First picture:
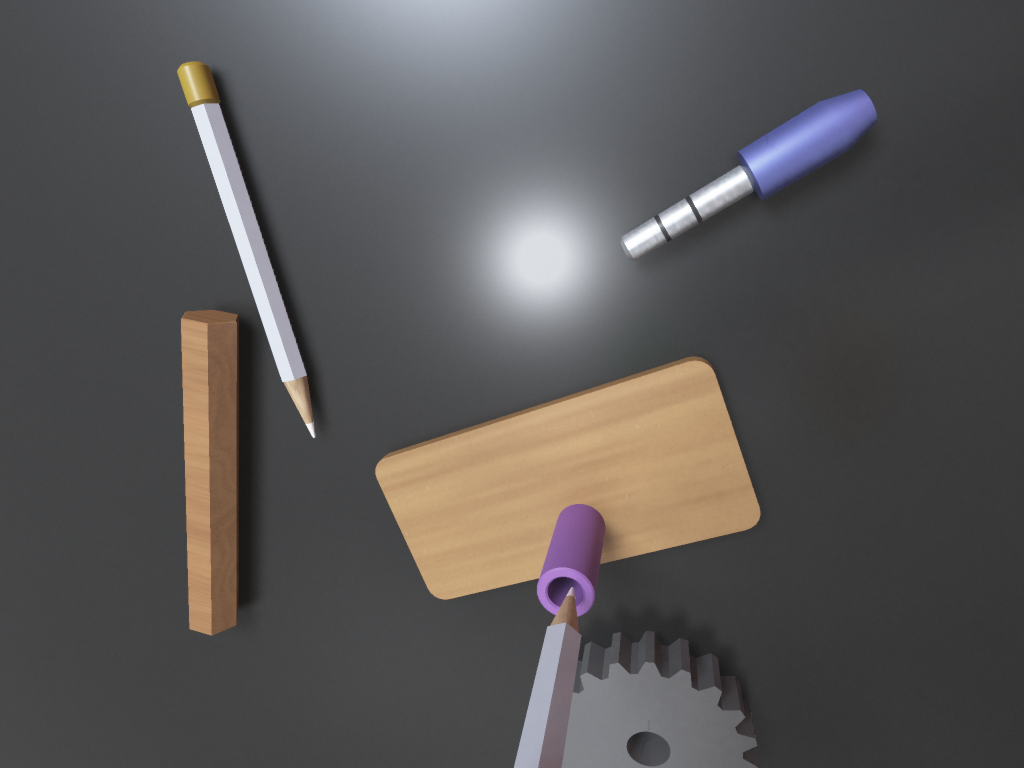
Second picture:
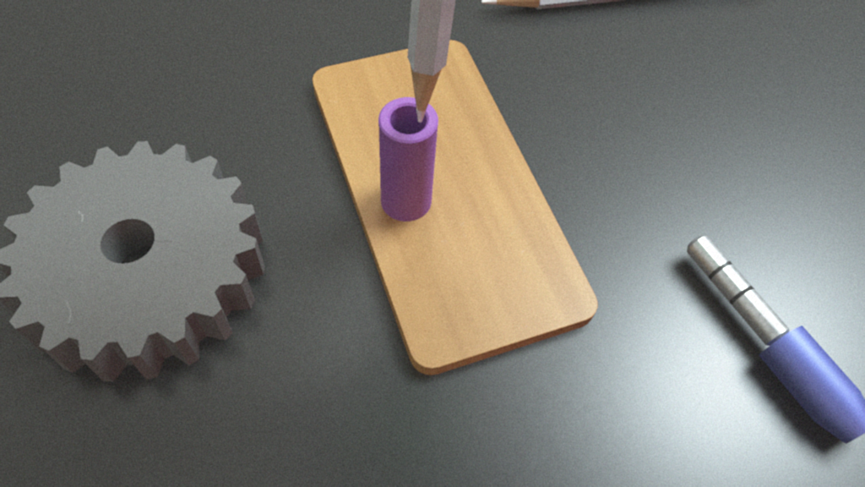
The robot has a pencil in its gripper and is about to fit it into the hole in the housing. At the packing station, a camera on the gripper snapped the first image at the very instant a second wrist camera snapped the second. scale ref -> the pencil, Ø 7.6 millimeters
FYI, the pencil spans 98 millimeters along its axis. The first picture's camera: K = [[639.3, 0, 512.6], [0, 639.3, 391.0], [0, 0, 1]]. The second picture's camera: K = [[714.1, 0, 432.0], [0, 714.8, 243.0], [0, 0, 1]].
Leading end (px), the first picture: x=572, y=588
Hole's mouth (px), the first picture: x=565, y=594
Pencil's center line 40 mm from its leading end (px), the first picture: x=545, y=727
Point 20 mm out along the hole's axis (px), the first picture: x=551, y=655
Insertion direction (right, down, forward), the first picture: [0.21, -0.29, 0.93]
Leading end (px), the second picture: x=420, y=120
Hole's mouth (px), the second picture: x=408, y=118
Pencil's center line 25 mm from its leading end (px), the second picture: x=429, y=32
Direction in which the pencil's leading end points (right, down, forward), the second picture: [-0.09, 0.50, 0.86]
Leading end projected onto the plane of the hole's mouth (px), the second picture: x=419, y=125
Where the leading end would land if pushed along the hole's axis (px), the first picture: x=573, y=585
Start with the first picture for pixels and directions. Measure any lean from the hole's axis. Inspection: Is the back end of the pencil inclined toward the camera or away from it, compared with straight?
The back end is inclined 2° toward the camera.
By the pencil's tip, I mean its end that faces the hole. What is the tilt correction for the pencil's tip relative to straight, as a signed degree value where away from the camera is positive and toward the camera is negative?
-2°
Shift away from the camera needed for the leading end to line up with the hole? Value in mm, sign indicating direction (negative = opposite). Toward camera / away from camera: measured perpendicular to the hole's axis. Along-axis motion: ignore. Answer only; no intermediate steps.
+3
